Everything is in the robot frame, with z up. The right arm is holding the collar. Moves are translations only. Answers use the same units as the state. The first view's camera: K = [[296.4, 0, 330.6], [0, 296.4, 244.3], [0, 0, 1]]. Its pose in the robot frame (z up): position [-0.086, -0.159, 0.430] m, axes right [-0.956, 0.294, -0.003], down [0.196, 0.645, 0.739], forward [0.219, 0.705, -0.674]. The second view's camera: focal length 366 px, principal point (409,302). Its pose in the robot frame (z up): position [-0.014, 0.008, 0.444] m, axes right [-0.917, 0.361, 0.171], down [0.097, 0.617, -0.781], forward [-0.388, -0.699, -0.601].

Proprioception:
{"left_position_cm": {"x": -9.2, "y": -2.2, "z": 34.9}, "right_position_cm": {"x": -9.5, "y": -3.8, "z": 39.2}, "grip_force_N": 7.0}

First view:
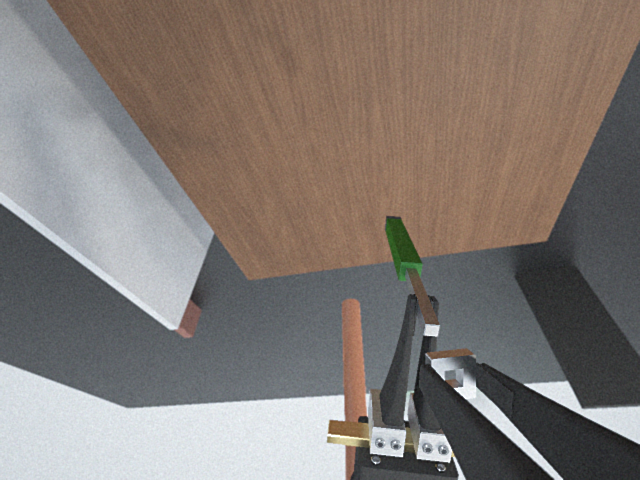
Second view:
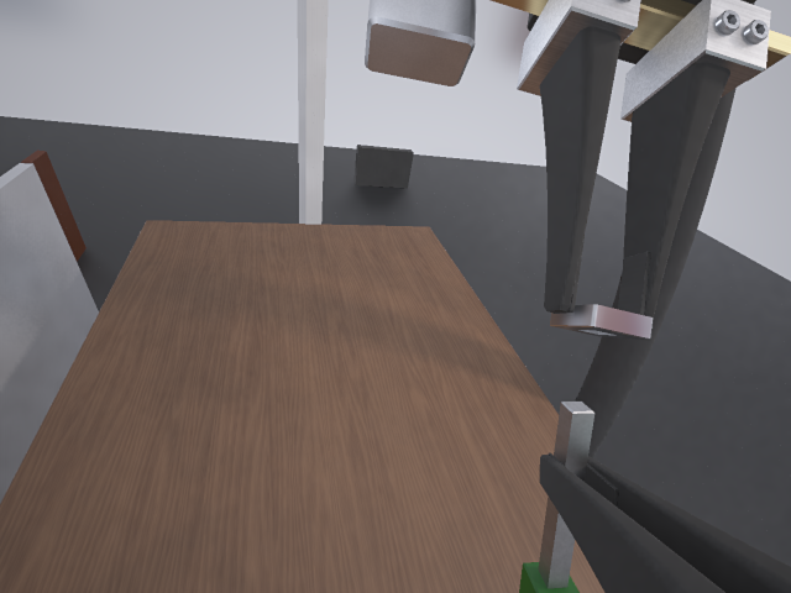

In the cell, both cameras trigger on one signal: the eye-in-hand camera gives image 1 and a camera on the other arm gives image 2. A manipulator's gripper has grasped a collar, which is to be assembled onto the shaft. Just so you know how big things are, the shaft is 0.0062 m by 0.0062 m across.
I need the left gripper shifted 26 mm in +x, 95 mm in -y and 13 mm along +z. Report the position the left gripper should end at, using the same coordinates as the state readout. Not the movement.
{"x": -6.6, "y": -11.7, "z": 36.2}
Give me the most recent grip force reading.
7.0 N
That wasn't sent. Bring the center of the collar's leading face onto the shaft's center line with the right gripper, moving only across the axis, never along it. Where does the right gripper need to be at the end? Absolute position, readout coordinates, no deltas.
{"x": -9.5, "y": -4.0, "z": 39.1}
